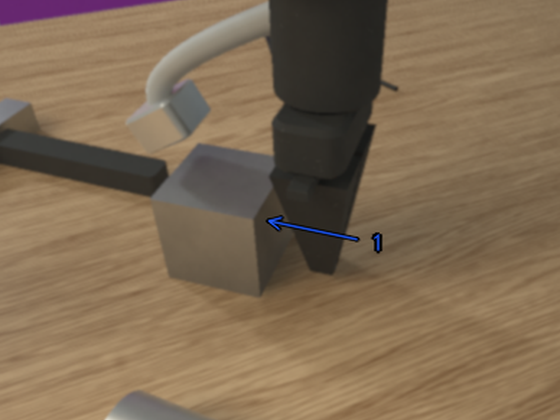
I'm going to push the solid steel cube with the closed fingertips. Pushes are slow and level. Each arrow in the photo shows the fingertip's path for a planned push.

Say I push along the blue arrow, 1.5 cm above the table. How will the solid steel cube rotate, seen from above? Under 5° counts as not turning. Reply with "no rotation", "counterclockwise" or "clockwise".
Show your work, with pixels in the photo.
The push goes from (357, 239) to (268, 221).
In the photo, it goes mostly left.
The center of mass is at (228, 218). Projected to the push's height, it's at (231, 238).
The push's line passes above the center of mass.
Pushing left, above the center of mass, turns it counterclockwise.
Answer: counterclockwise
